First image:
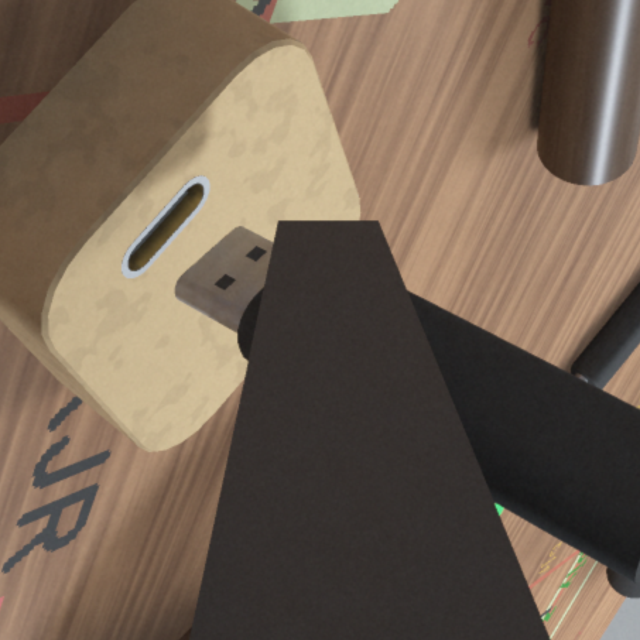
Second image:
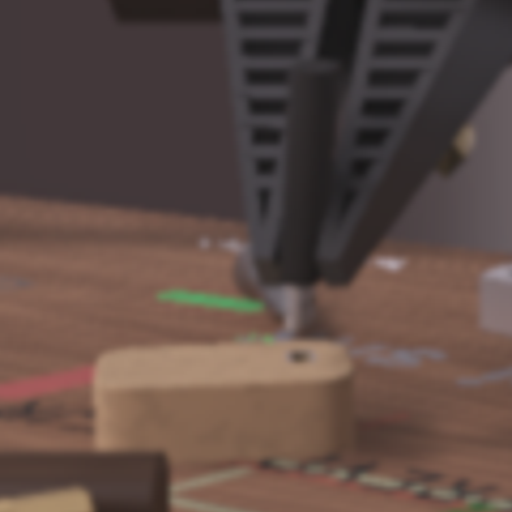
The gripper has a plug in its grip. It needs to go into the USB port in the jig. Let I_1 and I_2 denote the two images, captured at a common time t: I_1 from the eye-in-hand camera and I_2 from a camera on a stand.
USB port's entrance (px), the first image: [165, 227]
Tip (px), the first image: [208, 261]
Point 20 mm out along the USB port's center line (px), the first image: [361, 369]
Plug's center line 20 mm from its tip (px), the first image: [425, 379]
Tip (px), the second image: [300, 324]
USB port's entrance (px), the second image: [301, 356]
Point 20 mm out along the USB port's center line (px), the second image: [298, 224]
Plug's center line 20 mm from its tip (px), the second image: [307, 194]
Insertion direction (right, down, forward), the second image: [0.01, 1.00, 0.08]
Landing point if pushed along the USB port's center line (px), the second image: [301, 356]
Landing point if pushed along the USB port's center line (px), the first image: [163, 229]
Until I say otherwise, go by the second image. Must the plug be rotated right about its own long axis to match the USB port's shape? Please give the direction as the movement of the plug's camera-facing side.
Yes
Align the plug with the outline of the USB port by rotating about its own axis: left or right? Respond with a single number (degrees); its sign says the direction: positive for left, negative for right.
-20.0
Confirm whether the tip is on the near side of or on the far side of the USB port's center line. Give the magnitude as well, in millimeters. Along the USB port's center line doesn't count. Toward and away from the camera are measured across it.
Far side, 0.2 mm
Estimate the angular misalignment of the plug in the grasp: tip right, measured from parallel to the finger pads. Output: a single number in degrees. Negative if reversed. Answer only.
-5.6
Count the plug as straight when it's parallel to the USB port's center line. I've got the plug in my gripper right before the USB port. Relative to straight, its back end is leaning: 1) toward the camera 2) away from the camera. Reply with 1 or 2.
1
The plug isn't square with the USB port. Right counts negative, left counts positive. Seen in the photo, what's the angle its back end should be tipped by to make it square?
4.0°
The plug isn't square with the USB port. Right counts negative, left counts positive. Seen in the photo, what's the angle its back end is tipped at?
-4.0°
